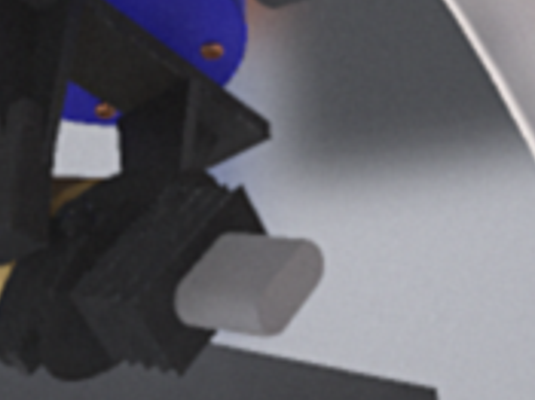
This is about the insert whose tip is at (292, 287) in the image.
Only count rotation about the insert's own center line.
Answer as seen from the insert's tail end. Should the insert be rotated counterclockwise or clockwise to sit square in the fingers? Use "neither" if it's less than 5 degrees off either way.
Clockwise

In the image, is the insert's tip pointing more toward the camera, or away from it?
Toward
